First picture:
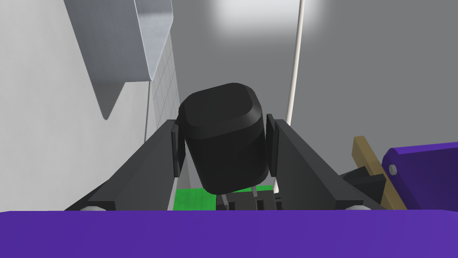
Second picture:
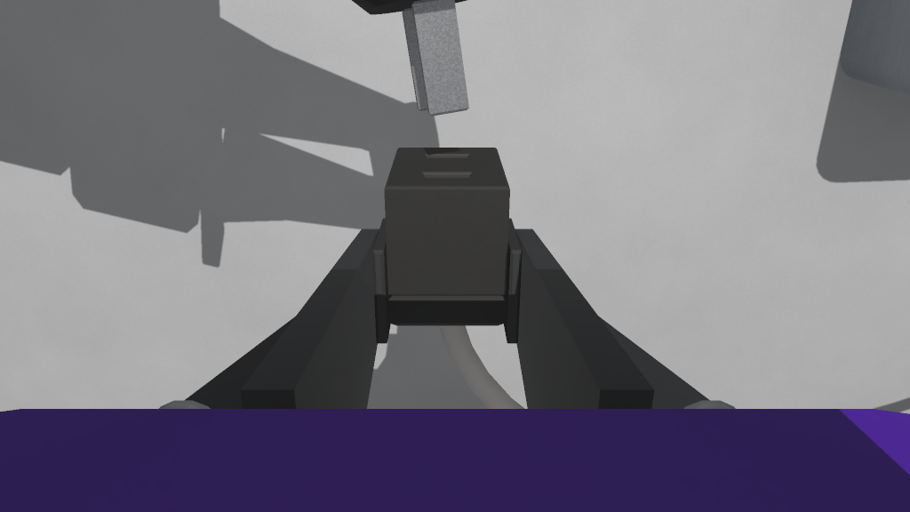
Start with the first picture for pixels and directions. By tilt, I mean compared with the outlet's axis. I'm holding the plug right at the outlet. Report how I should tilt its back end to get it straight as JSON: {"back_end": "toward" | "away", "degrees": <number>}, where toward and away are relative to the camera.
{"back_end": "away", "degrees": 8}
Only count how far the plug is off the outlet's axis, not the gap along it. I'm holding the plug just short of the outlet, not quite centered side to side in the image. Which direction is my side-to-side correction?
Rightward.
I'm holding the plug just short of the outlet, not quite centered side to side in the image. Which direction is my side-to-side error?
Leftward.
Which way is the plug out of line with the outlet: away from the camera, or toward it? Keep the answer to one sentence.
It is out of line toward the camera.
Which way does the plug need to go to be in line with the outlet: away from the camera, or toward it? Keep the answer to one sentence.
It needs to go away from the camera.
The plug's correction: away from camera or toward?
Away from the camera.
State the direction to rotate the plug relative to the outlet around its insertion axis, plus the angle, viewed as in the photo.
clockwise, 11°
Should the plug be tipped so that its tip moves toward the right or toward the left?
Its tip should move toward the left.
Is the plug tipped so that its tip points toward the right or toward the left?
Its tip points toward the right.
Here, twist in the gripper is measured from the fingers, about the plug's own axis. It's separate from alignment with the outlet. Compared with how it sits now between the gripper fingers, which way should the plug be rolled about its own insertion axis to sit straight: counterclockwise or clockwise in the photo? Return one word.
clockwise
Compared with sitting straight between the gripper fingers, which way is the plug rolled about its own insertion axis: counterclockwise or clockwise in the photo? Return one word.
counterclockwise
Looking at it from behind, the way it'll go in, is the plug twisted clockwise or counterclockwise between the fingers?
counterclockwise
